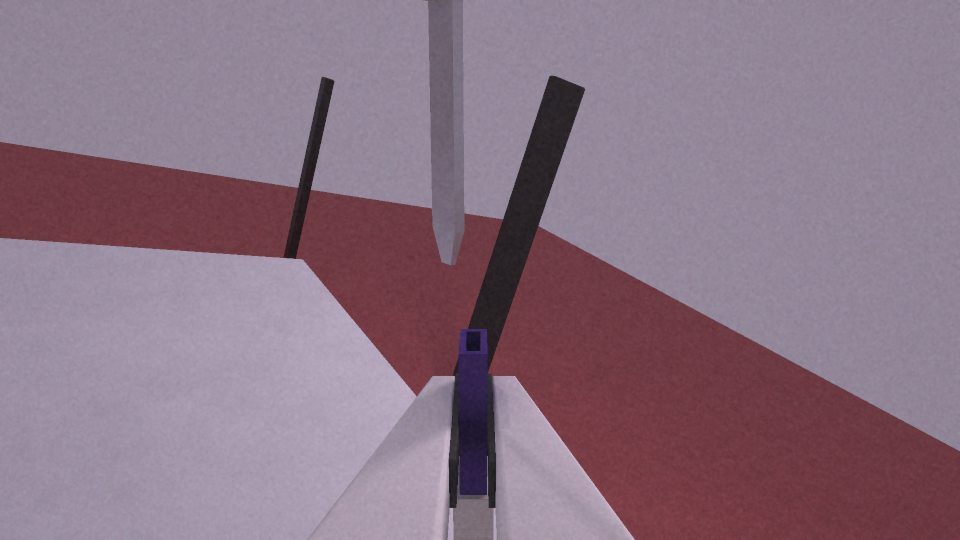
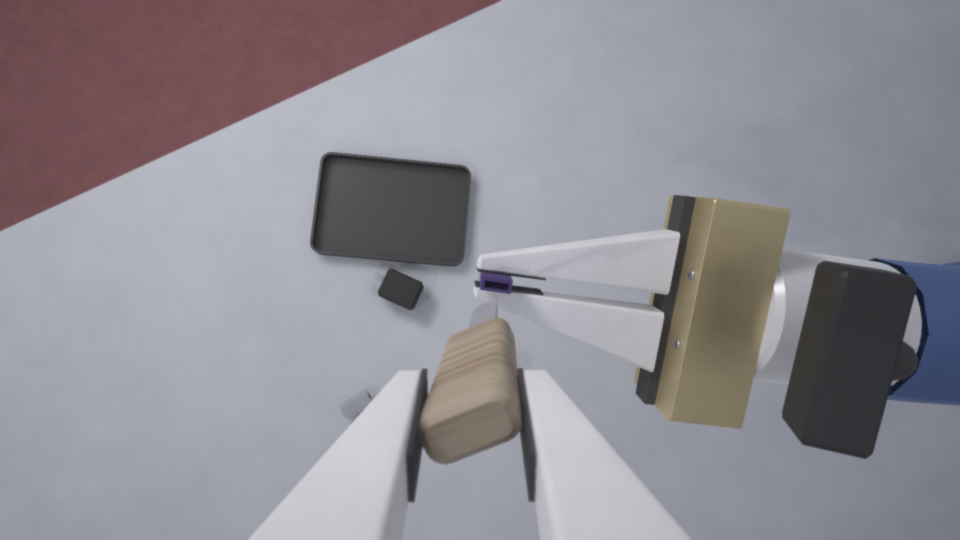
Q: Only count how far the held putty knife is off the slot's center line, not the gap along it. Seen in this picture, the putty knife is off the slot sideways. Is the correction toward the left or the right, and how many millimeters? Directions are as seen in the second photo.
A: Toward the right, 5 mm
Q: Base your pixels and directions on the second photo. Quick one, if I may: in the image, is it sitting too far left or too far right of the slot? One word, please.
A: left
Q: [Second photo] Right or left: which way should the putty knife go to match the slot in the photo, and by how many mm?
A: Right, 5 mm
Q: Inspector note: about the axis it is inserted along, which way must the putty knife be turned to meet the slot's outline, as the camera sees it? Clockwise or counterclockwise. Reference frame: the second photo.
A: clockwise
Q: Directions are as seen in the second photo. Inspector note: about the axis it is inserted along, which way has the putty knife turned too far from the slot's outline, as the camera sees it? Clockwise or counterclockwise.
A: counterclockwise
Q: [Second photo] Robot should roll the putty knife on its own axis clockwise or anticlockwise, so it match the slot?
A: clockwise
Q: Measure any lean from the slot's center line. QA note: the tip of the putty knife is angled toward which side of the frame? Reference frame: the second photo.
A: Right
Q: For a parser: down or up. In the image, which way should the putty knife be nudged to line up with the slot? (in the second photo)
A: up
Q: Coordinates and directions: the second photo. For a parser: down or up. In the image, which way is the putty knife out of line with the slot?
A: down
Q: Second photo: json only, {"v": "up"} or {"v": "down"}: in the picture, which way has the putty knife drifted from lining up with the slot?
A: {"v": "down"}
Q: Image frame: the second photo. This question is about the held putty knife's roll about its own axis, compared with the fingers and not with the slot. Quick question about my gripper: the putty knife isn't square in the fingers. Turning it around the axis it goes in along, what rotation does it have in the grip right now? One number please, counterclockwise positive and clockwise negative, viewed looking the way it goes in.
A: 23.5°
